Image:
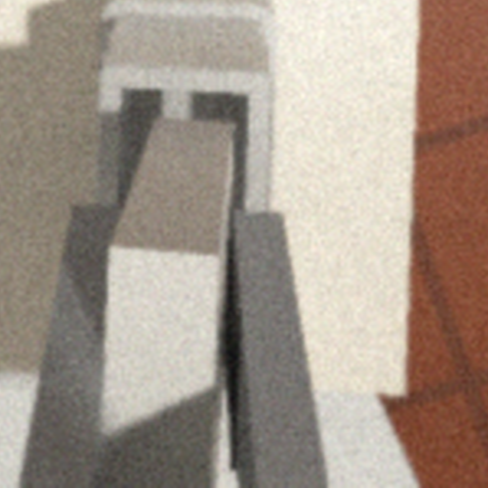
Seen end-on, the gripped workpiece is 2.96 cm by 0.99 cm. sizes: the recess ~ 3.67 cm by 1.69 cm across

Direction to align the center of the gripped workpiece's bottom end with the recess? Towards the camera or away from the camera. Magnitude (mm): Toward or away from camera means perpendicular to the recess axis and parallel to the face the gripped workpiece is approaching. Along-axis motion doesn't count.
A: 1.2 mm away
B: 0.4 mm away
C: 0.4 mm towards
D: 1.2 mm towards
A

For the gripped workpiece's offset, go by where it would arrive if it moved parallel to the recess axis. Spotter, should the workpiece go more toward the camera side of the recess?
No

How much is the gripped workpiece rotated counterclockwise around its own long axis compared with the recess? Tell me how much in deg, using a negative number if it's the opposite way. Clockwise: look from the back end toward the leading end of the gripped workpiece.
0.0

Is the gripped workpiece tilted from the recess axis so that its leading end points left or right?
Right

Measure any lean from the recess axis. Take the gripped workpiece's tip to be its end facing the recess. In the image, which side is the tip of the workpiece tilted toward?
Right

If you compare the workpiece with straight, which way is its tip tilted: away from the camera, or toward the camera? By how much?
Away from the camera, 7.1 degrees

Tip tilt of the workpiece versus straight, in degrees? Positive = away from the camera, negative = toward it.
+7.1°

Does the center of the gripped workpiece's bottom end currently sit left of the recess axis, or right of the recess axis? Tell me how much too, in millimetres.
Right, 1.3 mm

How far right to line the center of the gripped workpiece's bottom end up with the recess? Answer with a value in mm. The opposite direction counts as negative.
-1.3
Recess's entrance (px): [180, 228]
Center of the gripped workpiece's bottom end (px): [190, 241]
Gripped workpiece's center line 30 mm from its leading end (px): [165, 380]
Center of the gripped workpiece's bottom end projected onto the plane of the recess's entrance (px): [191, 219]
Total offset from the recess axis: 1.8 mm
